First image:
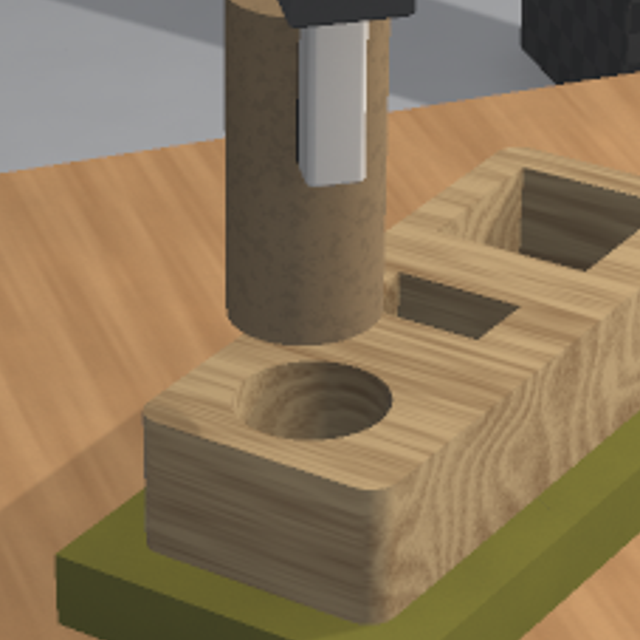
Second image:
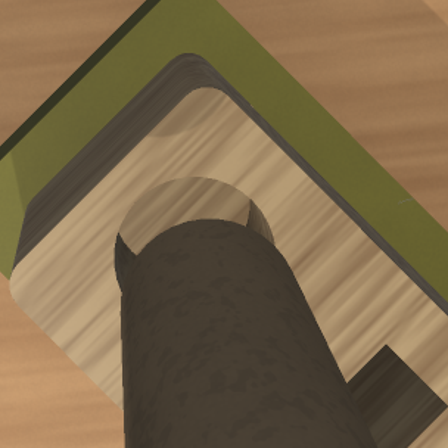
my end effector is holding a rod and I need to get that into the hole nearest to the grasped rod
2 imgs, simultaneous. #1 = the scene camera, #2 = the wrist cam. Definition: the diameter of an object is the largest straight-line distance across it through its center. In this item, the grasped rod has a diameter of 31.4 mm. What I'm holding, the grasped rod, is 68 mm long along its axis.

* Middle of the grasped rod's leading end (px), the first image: [304, 307]
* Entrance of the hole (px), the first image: [311, 400]
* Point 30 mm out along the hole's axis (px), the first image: [312, 267]
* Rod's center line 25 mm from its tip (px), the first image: [305, 194]
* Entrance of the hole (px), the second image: [195, 258]
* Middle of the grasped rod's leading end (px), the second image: [210, 309]
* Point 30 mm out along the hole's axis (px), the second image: [218, 349]
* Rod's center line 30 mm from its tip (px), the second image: [241, 435]
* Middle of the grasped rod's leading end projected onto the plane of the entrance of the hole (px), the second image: [194, 249]
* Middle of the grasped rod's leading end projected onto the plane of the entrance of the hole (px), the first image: [303, 400]
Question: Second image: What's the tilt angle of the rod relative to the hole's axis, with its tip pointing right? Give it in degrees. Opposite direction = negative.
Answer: 1
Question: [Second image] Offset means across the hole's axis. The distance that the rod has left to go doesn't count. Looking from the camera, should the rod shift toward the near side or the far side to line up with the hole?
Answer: Far side
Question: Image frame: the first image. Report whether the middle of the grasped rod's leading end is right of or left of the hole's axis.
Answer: Left
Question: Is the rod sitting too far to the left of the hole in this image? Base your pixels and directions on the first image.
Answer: Yes
